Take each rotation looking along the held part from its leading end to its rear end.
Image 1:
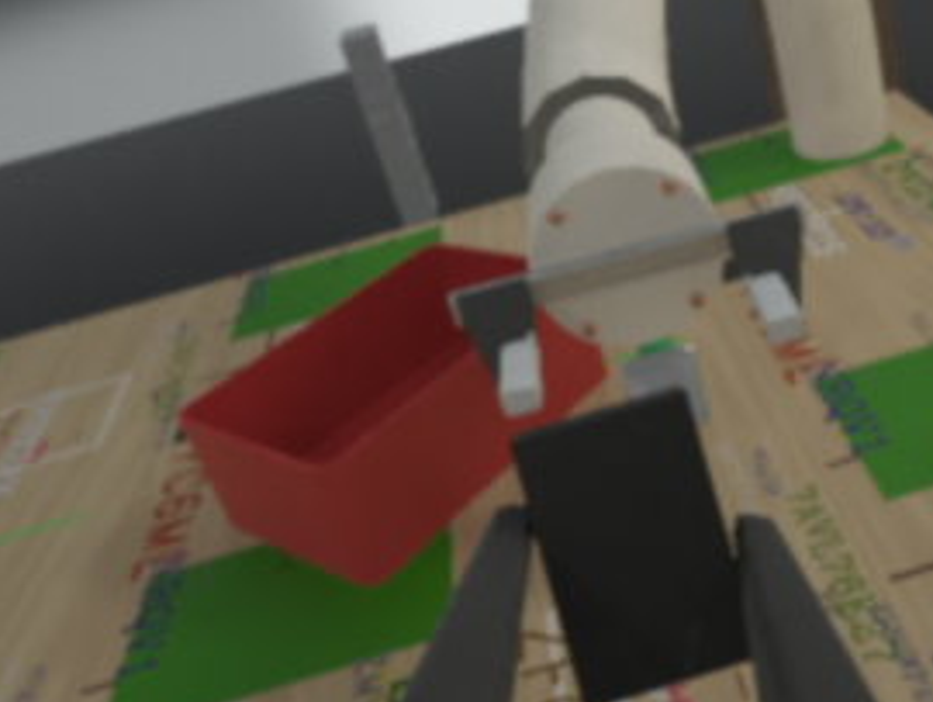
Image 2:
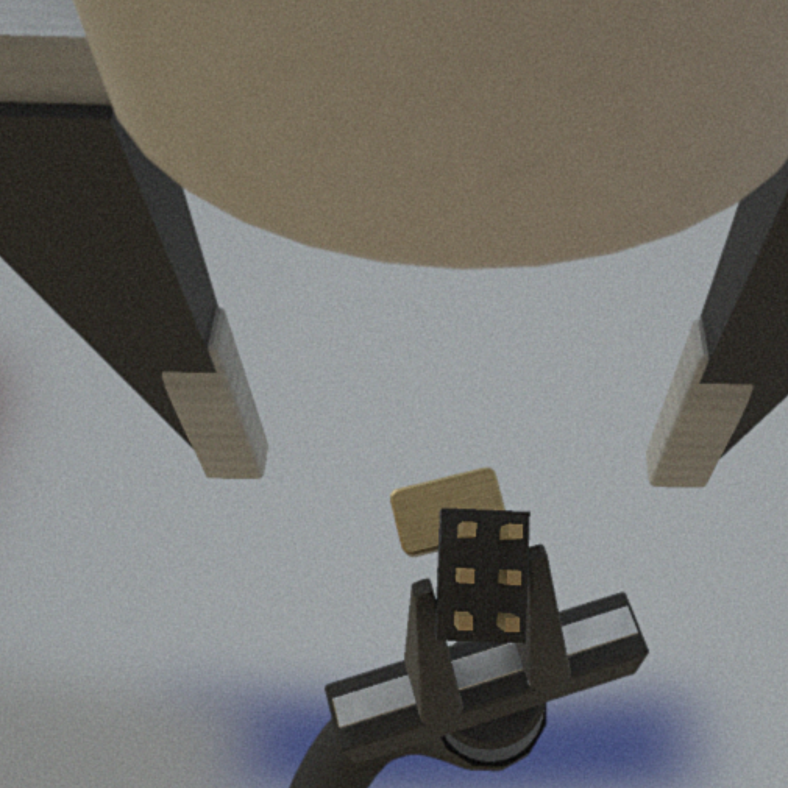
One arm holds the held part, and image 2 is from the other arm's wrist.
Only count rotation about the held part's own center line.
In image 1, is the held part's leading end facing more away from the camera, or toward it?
away
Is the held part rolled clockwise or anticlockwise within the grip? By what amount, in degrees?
clockwise, 19 degrees
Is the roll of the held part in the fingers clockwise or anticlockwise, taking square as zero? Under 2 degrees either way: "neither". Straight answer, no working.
clockwise
